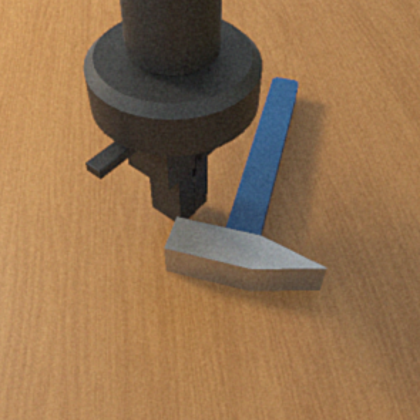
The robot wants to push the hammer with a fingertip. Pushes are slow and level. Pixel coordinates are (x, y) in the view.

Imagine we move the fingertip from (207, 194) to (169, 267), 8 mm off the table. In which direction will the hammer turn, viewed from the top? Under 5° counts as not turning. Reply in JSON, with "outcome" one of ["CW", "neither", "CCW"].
{"outcome": "CCW"}

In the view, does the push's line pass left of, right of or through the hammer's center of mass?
Left of it

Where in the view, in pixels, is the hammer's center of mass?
(235, 245)
